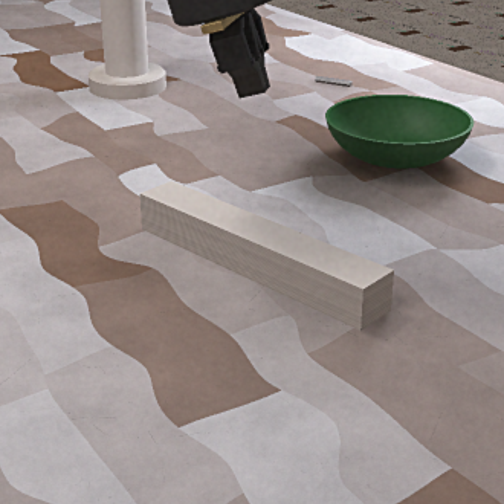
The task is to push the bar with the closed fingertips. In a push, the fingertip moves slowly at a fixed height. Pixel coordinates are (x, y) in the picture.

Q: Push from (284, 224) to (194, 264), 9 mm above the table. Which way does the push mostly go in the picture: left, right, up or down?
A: left

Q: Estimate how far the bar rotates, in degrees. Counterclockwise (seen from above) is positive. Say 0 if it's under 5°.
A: 40
